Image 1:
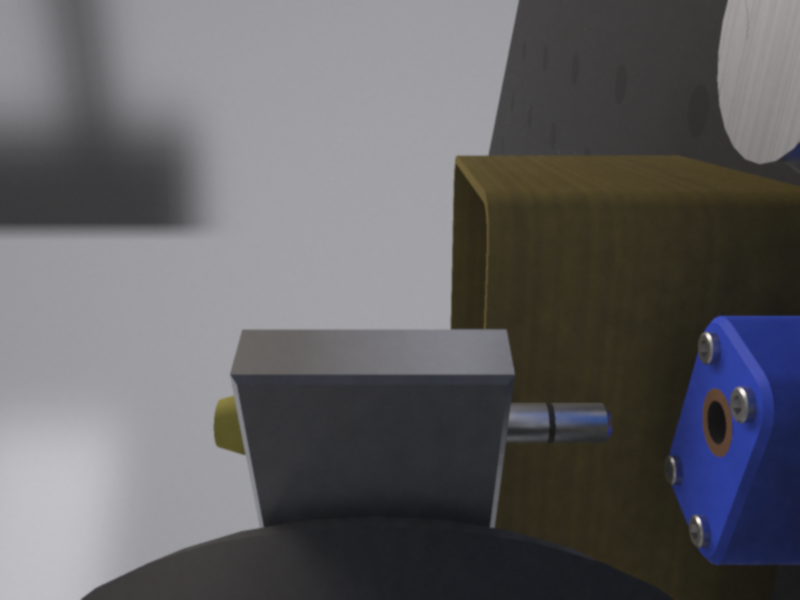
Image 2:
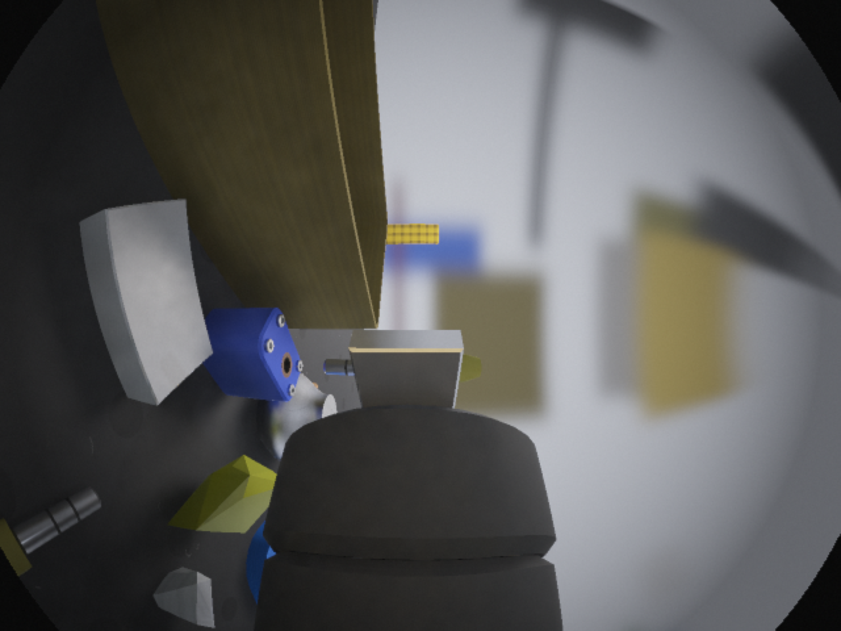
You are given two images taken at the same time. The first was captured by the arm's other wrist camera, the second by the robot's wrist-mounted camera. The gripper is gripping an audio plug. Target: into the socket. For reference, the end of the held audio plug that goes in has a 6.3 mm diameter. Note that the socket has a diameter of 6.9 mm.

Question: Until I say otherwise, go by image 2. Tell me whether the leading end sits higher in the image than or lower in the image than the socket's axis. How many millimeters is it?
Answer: higher, 0.1 mm
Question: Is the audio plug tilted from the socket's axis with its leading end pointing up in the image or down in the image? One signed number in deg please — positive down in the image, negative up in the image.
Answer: 0
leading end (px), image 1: (608, 423)
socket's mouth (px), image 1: (716, 422)
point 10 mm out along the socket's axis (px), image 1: (653, 422)
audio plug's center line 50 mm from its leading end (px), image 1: (293, 423)
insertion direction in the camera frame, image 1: [1.00, 0.00, 0.00]
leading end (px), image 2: (325, 366)
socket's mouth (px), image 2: (286, 365)
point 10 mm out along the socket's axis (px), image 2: (308, 366)
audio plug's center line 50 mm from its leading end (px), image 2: (450, 368)
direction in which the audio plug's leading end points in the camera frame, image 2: [-1.00, 0.00, 0.00]
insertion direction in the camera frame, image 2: [-1.00, 0.00, 0.00]
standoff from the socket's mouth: 17.2 mm
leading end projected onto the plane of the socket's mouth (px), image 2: (286, 364)
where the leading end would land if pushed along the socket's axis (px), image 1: (716, 423)
